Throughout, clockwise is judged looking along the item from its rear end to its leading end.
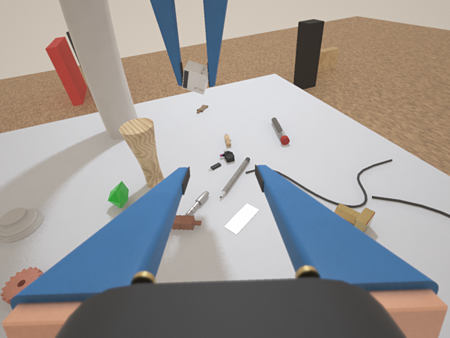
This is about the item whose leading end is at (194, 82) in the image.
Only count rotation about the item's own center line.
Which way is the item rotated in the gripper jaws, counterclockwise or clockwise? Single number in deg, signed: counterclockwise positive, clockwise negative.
21

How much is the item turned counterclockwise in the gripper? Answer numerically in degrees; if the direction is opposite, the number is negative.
21
